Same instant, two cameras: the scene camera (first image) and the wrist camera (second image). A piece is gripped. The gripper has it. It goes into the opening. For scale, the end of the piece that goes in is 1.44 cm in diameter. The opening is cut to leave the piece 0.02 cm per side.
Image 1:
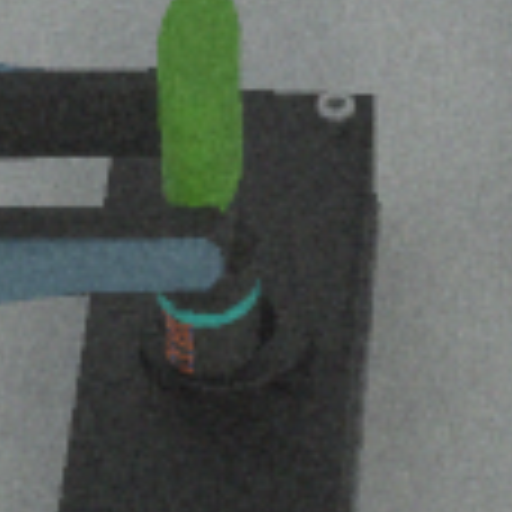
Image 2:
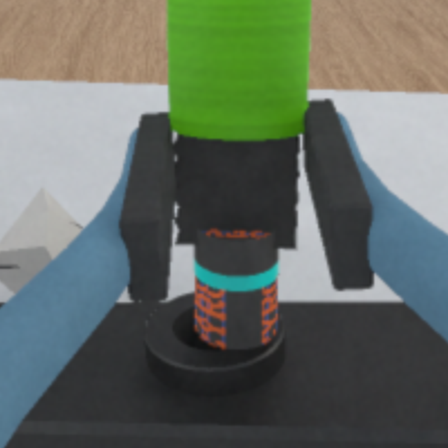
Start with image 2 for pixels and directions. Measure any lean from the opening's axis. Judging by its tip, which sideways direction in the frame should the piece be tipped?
Right
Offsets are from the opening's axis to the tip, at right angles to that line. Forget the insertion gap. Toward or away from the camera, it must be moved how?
Away from the camera
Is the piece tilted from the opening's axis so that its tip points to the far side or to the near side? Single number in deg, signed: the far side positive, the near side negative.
-1.6
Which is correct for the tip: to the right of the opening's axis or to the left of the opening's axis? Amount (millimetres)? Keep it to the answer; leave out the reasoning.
4 mm right
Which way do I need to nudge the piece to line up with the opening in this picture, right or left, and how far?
Left, 4 mm
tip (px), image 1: (208, 337)
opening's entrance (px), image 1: (225, 321)
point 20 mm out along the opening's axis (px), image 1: (218, 223)
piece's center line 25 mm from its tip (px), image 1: (204, 222)
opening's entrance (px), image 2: (213, 325)
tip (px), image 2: (235, 327)
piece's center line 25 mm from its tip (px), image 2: (236, 197)
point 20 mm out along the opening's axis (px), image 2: (206, 226)
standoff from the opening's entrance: 1 mm
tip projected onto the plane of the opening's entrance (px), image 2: (235, 332)
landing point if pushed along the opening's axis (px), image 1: (209, 342)
